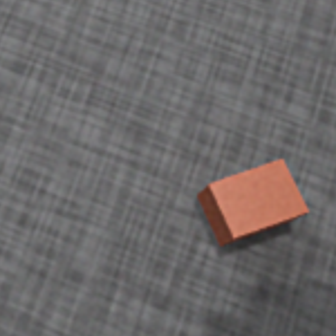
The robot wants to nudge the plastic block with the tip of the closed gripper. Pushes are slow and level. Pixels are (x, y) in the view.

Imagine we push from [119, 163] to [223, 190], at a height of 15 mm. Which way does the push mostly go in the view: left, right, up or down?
right

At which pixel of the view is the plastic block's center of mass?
[251, 203]

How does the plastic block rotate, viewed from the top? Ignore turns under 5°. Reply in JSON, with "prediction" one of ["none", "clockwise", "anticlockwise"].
{"prediction": "none"}
